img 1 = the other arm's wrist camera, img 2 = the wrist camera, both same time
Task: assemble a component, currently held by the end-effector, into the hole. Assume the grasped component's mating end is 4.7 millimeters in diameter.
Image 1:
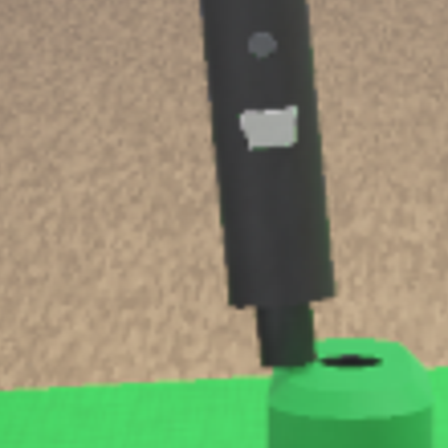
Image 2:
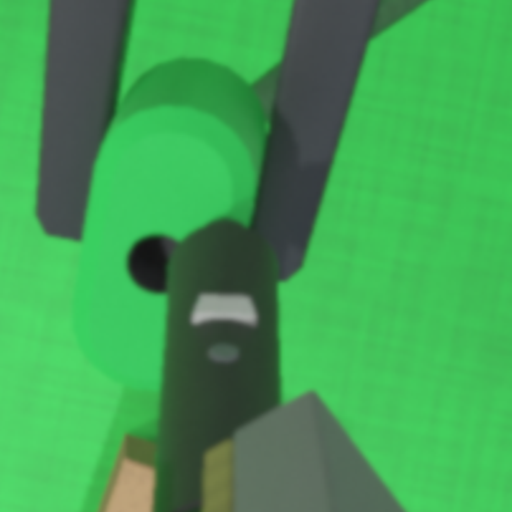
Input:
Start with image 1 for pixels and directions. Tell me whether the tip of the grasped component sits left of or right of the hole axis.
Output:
Left

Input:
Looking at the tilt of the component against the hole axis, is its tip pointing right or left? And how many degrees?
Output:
5° right

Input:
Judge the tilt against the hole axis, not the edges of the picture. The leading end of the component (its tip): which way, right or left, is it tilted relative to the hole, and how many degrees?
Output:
Right, 5°

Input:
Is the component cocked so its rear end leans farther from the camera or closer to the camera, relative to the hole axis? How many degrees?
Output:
5° farther

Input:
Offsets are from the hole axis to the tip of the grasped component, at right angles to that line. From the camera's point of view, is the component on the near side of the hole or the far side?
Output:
The near side.

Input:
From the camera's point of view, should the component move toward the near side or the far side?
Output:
Toward the far side.
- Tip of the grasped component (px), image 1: [289, 364]
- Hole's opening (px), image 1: [350, 361]
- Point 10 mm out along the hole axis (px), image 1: [350, 243]
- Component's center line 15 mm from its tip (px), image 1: [271, 181]
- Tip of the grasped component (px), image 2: [224, 241]
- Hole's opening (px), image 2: [158, 264]
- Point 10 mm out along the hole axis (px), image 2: [143, 312]
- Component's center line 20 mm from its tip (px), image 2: [221, 366]
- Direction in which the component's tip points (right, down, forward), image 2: [0.00, -0.32, 0.95]
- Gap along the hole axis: 0 mm
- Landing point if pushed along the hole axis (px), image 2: [224, 239]
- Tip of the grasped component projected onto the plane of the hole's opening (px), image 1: [289, 369]

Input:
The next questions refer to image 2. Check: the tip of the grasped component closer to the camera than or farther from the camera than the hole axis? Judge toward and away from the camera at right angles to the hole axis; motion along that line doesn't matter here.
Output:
Closer
